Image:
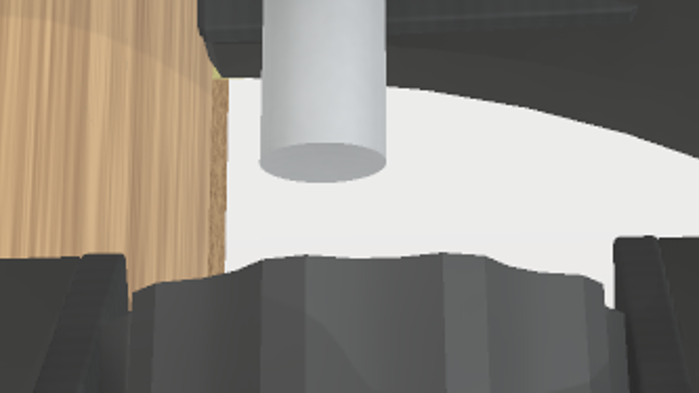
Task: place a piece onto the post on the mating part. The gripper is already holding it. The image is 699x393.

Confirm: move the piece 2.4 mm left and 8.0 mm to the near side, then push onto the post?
No. That move goes the wrong way. Move the piece 2.4 mm left and 8.0 mm to the far side. Then push it straight on.
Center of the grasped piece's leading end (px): [366, 324]
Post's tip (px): [323, 163]
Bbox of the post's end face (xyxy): [259, 142, 386, 182]
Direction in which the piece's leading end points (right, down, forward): [-0.04, -0.87, 0.49]
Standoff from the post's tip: 11.2 mm
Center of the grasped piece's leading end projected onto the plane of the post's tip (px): [365, 115]
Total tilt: 0.4 degrees
